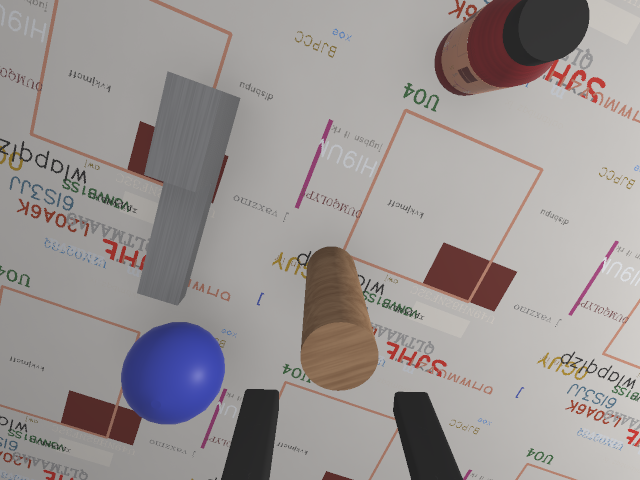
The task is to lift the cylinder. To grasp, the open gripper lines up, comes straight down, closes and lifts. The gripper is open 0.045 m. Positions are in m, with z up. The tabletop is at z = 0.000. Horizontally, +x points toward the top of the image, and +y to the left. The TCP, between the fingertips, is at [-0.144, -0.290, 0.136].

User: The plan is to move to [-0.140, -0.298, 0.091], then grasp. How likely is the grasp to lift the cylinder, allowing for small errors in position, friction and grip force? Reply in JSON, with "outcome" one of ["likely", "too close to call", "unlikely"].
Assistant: {"outcome": "too close to call"}

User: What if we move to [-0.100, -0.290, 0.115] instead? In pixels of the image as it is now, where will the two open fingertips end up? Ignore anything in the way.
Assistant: [280, 277] and [389, 279]

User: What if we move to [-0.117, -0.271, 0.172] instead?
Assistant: [197, 406] and [356, 409]
